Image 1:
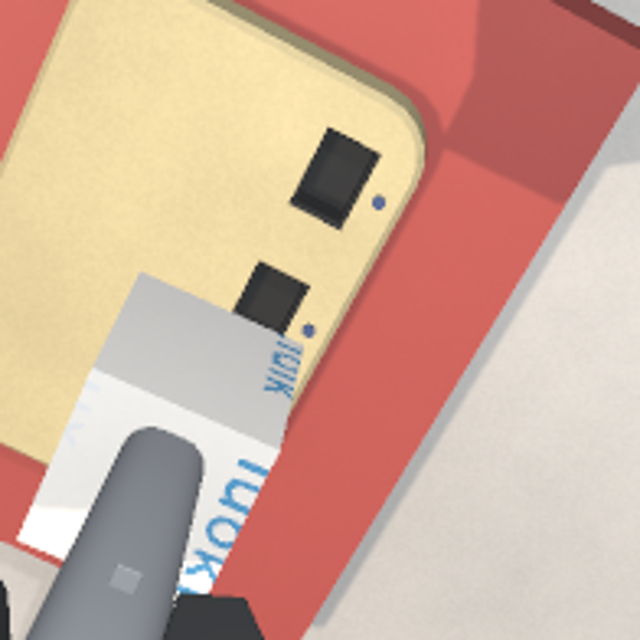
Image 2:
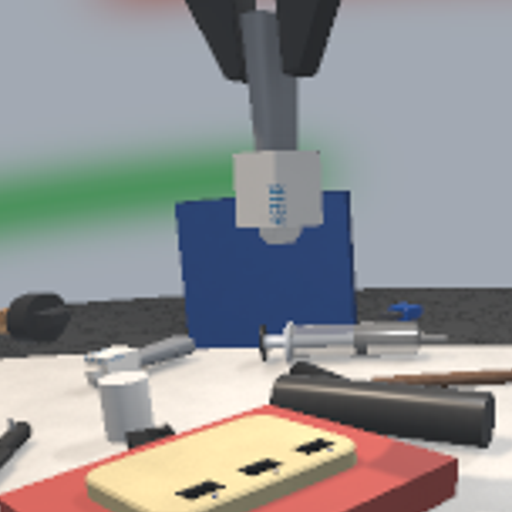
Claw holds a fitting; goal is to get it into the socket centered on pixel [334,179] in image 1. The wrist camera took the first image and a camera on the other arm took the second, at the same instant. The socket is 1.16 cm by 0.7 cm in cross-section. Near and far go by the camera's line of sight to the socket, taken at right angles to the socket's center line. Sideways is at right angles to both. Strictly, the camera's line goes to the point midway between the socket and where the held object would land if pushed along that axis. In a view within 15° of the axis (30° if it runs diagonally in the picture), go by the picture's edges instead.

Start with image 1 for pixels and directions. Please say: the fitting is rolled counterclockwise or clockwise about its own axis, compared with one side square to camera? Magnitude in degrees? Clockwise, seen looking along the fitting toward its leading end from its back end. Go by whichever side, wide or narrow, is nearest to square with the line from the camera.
Clockwise, 4°
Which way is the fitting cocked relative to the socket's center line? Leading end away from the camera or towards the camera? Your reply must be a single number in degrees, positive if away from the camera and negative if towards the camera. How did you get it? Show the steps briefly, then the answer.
If it were straight, the fitting would be seen about 29° from end-on
It's seen about 26° from end-on
Its back end leans 29 - 26 = 3° towards the camera, so its leading end points away from the camera
So: 3
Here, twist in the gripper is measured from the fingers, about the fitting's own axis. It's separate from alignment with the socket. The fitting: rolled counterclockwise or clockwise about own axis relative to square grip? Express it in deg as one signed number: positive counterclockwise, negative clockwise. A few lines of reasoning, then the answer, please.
Across its leading end, its midline runs from (176, 356) to (213, 372)
Square in the fingers, that would run from (174, 363) to (214, 366)
So it's rolled about 22° clockwise
So: -22
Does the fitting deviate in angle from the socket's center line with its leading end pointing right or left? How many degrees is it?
Left, 1°
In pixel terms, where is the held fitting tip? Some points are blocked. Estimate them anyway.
(194, 364)
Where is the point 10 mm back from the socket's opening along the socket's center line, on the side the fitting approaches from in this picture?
(326, 205)
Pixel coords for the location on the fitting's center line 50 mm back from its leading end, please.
(95, 634)
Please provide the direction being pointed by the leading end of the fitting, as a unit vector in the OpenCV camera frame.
[0.04, -0.42, 0.91]
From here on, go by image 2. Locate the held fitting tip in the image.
(280, 243)
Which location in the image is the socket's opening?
(314, 446)
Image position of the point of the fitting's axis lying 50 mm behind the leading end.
(273, 81)
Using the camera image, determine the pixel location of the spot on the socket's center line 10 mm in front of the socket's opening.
(312, 416)
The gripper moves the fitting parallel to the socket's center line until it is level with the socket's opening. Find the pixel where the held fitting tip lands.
(294, 441)
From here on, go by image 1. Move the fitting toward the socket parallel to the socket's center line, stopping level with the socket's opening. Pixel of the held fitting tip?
(279, 157)
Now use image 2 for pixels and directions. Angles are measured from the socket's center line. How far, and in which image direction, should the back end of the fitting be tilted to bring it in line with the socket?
2° to the left
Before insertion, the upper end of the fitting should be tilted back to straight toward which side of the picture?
Left
